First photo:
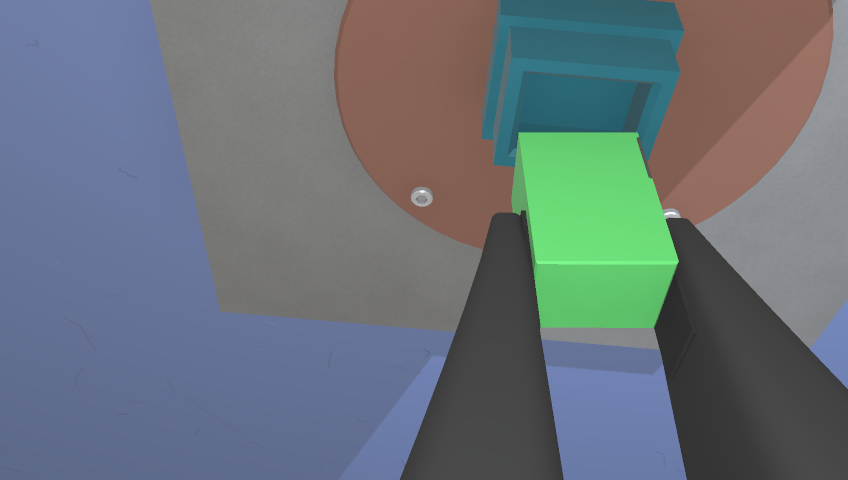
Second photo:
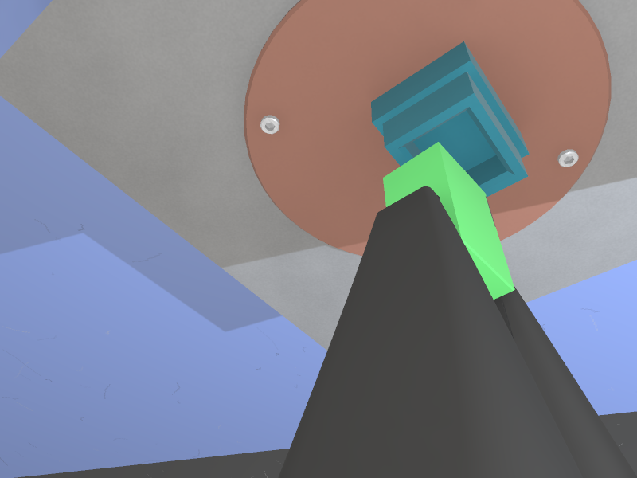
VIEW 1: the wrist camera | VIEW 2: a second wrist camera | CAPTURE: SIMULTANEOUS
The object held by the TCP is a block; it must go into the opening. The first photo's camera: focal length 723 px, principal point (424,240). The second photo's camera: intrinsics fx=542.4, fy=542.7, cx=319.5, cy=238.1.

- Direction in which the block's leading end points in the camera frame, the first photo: [0.01, -0.72, 0.70]
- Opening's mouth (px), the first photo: (580,121)
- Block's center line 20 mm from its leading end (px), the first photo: (587,244)
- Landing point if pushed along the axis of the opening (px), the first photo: (569,149)
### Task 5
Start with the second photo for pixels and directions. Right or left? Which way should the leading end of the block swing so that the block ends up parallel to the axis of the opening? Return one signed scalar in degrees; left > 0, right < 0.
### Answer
-1
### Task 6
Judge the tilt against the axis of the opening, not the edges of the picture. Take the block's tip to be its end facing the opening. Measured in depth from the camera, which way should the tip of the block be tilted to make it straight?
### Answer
Away from the camera
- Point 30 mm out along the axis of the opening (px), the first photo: (598,238)
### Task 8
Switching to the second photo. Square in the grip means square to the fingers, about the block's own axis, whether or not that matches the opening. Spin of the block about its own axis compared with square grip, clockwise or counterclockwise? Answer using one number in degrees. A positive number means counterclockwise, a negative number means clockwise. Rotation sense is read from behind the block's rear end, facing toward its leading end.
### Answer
2
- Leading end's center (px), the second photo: (434,184)
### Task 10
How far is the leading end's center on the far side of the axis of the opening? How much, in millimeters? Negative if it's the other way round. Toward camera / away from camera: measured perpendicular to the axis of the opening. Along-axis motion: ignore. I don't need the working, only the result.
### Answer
2
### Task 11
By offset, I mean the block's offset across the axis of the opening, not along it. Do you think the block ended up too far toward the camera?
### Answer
No
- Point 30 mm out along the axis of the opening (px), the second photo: (477,246)
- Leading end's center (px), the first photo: (571,166)
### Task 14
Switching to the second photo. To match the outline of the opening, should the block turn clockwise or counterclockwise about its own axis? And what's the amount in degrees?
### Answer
4 degrees clockwise
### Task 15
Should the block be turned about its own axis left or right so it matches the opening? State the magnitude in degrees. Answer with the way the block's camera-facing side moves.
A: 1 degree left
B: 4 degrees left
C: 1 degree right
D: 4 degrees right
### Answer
D
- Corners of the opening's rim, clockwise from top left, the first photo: (529,77), (653,88), (627,162), (514,152)
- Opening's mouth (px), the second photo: (457,161)
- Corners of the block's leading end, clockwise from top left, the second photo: (382,176), (438,140), (485,192), (431,222)
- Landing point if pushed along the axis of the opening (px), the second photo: (432,172)
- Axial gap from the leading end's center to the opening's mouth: 5 mm
